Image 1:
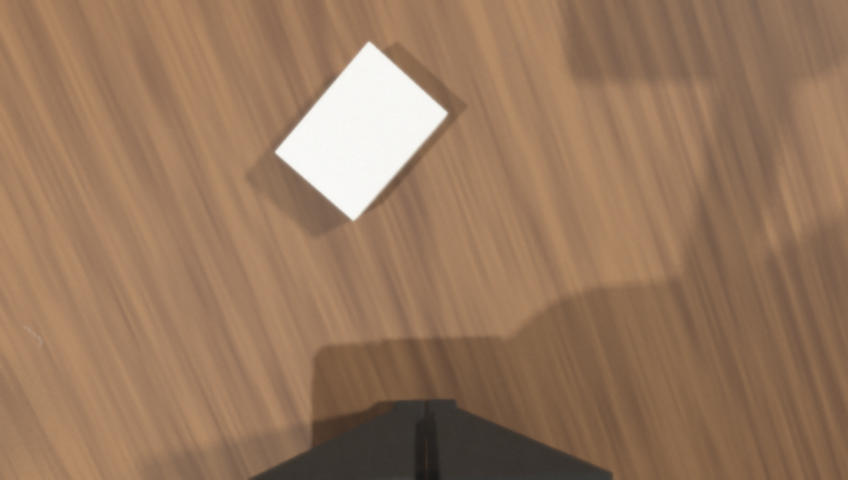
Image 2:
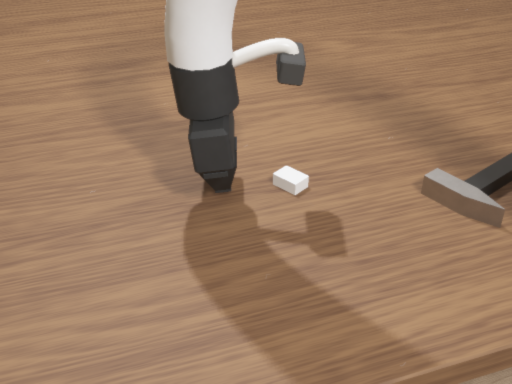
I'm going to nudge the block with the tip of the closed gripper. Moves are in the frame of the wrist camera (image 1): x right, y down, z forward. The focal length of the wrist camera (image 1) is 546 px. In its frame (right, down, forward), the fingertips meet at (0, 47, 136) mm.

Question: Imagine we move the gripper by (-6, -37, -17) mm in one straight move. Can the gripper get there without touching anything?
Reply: Yes.

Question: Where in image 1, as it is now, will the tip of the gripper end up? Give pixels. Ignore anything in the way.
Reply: (400, 285)

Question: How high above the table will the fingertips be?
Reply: 16 mm
